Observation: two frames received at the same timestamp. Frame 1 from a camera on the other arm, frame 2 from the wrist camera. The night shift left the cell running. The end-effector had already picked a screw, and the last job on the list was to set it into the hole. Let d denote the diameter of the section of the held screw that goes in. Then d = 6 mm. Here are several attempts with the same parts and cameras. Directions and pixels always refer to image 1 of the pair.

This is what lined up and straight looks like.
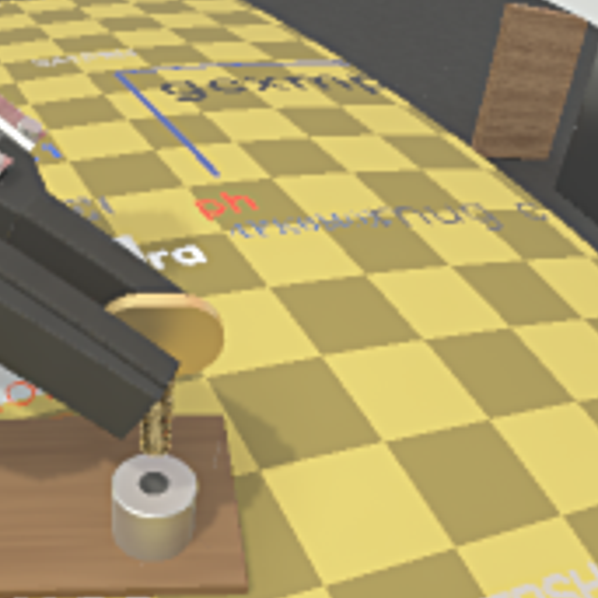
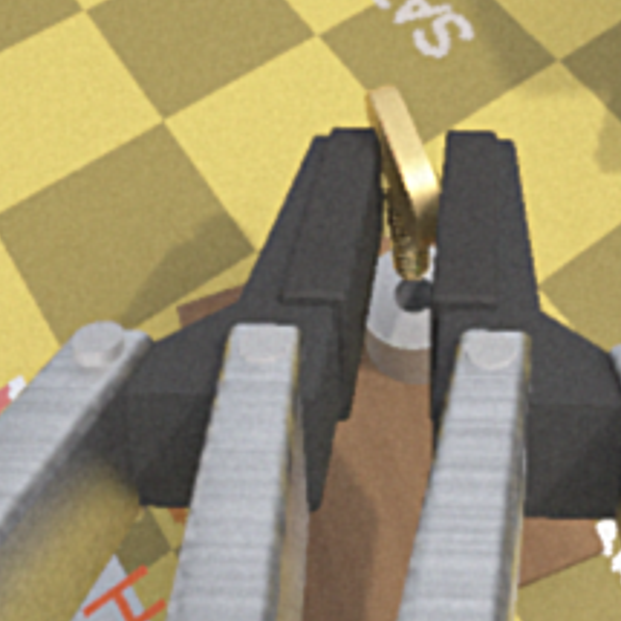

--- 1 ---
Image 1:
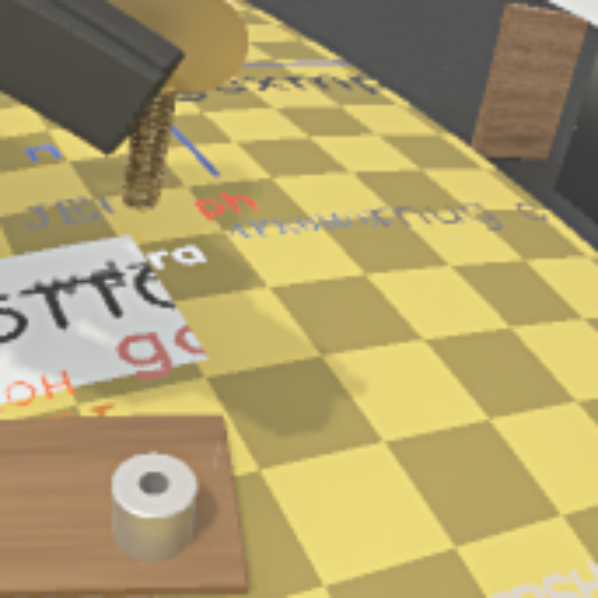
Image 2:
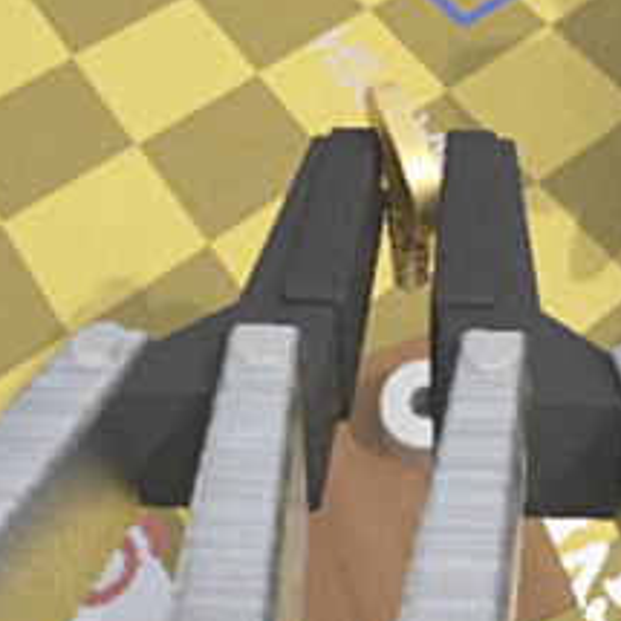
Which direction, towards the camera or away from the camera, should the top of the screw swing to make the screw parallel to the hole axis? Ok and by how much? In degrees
away, 2°

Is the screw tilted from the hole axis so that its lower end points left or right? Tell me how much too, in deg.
left, 7°

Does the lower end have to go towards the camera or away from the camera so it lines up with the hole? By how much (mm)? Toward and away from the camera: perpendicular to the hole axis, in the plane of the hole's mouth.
towards, 1.3 mm

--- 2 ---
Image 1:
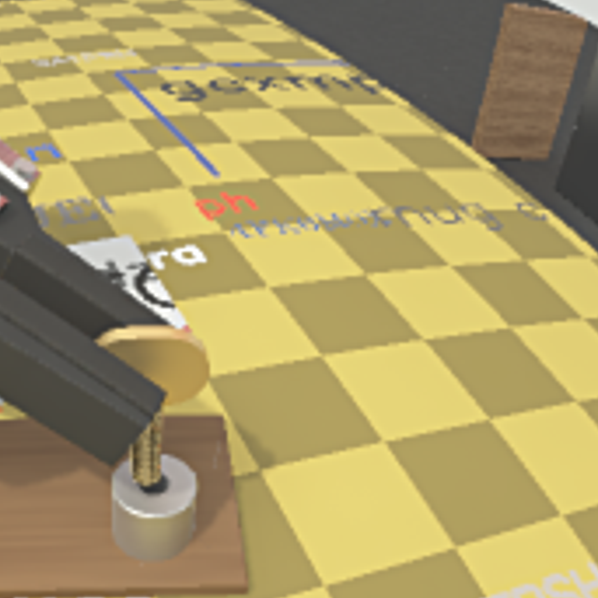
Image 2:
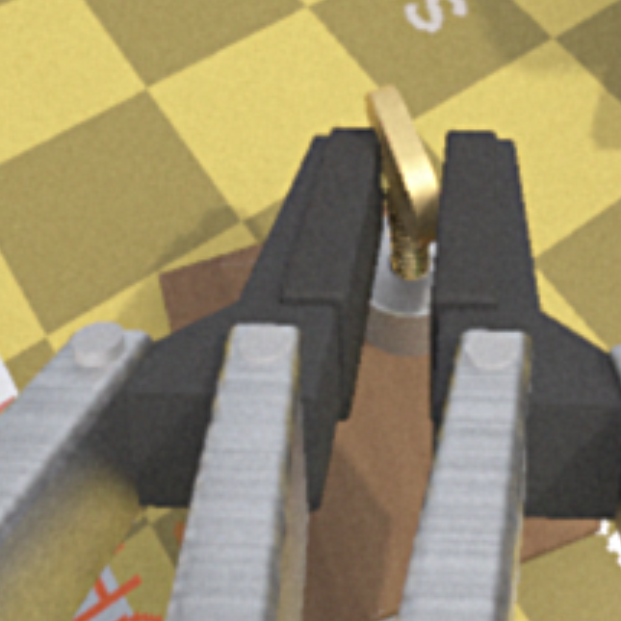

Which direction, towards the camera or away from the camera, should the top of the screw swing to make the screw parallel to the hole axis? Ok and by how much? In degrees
towards, 2°

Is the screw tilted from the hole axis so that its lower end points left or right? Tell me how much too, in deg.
0°

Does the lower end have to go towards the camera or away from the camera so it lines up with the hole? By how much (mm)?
towards, 0.1 mm

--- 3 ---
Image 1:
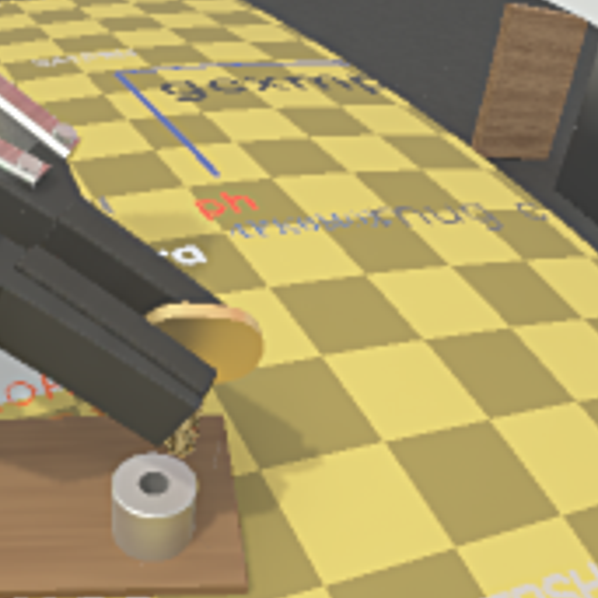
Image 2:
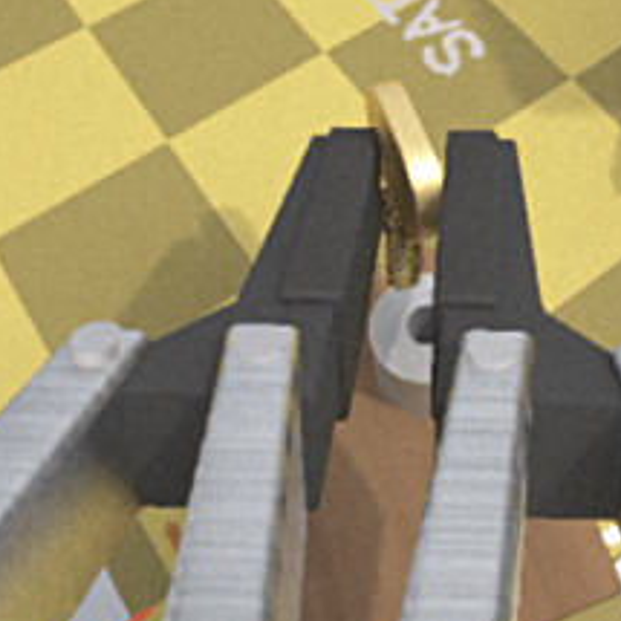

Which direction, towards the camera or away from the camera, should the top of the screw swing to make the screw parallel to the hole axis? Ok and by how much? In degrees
away, 4°

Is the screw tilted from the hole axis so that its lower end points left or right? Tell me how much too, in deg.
left, 5°

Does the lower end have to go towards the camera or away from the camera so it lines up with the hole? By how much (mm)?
towards, 2.3 mm
